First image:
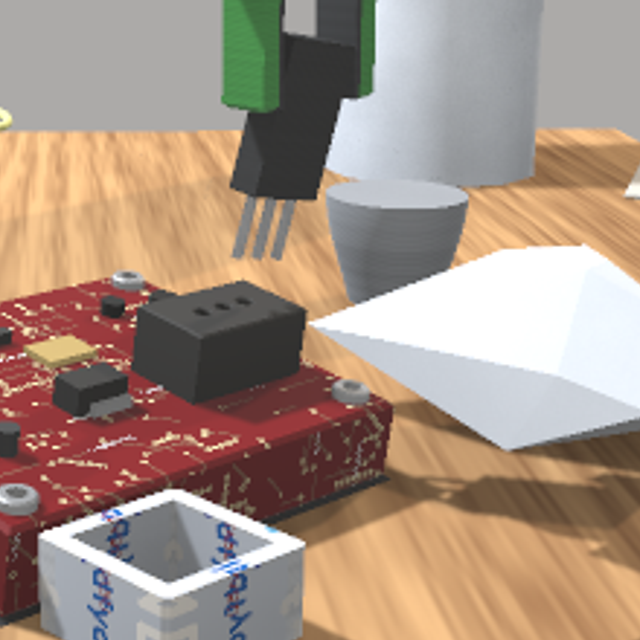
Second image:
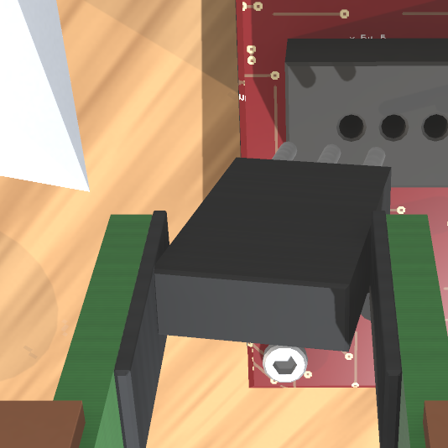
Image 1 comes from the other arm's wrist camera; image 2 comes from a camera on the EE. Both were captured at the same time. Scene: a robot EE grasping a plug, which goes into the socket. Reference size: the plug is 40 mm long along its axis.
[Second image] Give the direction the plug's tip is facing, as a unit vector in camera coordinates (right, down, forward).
[0.18, -0.40, 0.90]
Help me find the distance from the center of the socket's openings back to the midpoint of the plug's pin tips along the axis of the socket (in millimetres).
7 mm
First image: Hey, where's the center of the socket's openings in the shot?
(223, 306)
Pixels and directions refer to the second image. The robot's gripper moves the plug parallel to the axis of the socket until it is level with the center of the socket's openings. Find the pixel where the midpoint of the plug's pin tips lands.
(331, 132)
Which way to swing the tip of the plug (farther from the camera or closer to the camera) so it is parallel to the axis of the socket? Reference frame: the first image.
Farther
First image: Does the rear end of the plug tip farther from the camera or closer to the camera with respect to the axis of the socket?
Farther
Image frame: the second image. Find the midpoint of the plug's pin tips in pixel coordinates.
(332, 152)
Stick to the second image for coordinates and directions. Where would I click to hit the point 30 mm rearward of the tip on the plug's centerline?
(274, 262)
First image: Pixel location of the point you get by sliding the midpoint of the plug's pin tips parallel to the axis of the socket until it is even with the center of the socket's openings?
(251, 297)
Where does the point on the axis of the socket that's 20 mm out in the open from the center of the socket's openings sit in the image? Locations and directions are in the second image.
(406, 185)
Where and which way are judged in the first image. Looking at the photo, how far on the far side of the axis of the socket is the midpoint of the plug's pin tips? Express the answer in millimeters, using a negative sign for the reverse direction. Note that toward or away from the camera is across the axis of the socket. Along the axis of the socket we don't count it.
+6
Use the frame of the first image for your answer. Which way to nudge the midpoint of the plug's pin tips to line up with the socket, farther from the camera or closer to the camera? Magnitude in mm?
Closer, 6 mm
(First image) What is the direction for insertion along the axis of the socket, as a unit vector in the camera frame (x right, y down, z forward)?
[-0.09, 0.94, 0.33]
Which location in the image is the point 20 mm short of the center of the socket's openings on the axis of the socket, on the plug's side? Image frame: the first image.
(237, 197)
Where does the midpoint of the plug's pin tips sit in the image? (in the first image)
(256, 258)
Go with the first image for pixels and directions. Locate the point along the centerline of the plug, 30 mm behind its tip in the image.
(299, 92)
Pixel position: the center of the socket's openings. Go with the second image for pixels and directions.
(393, 127)
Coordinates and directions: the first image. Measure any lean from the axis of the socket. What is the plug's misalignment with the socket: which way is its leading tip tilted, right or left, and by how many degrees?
Left, 7 degrees
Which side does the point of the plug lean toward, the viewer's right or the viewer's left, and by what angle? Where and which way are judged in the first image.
The viewer's left, 7°
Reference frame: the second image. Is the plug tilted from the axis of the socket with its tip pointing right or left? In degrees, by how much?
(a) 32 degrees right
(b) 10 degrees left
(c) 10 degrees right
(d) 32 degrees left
c
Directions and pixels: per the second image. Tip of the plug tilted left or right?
Right
